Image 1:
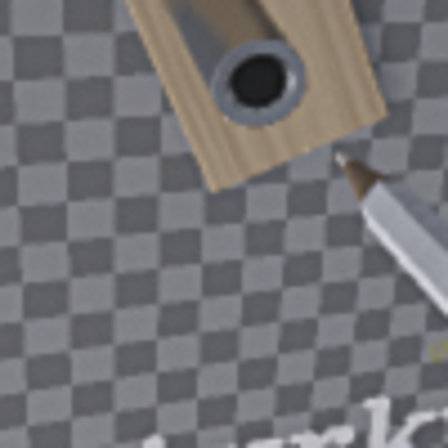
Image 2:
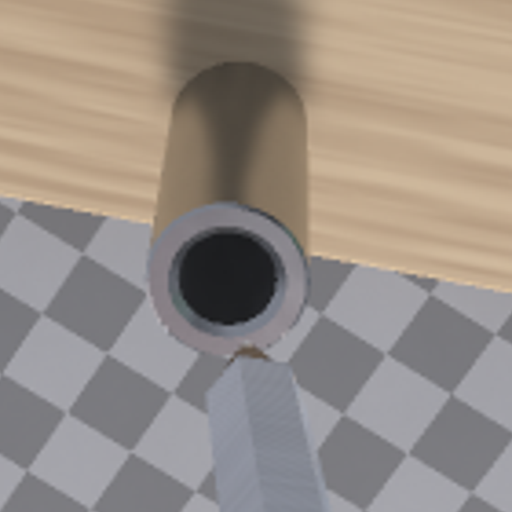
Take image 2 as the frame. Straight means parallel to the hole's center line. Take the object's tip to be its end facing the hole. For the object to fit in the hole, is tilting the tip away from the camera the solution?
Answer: No

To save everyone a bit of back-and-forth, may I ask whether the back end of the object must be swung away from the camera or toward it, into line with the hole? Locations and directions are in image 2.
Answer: Away

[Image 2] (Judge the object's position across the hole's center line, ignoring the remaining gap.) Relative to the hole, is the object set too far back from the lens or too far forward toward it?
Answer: Too far forward toward the lens, 4.7 mm.

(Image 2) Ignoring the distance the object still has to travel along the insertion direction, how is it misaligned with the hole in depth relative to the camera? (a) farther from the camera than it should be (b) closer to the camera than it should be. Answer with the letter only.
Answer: b

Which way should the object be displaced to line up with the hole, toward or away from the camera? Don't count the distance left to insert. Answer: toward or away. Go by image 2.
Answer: away

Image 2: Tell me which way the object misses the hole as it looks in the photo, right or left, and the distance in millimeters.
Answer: Right, 2.1 millimeters

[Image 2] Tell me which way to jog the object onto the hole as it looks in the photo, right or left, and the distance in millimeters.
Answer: Left, 2.1 millimeters

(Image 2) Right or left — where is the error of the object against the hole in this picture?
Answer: Right

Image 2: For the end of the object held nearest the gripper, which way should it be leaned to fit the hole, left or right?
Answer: left

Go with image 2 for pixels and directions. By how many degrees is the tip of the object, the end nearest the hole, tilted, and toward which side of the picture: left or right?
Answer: 4° to the left

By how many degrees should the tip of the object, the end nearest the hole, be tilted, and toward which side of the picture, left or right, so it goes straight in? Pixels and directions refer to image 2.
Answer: 4° to the right
